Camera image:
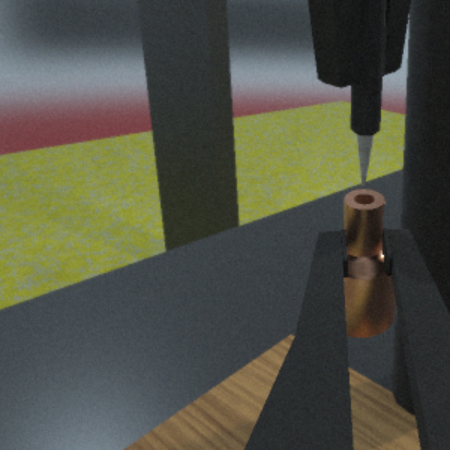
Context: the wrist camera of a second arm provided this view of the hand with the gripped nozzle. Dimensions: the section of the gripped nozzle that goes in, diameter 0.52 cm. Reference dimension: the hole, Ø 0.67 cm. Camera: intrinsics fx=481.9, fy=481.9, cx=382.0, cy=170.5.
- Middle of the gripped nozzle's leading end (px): [363, 185]
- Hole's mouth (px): [364, 199]
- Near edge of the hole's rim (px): [364, 204]
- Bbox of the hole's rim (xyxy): [353, 193, 374, 204]
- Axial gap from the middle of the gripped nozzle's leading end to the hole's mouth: 9 mm
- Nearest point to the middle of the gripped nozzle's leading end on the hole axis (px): [365, 174]
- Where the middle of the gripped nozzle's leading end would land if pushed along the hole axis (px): [362, 210]
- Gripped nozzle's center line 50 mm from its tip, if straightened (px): [369, 8]

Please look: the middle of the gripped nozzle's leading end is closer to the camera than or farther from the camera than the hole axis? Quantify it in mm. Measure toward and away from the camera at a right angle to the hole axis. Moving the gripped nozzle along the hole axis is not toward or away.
Closer, 7 mm
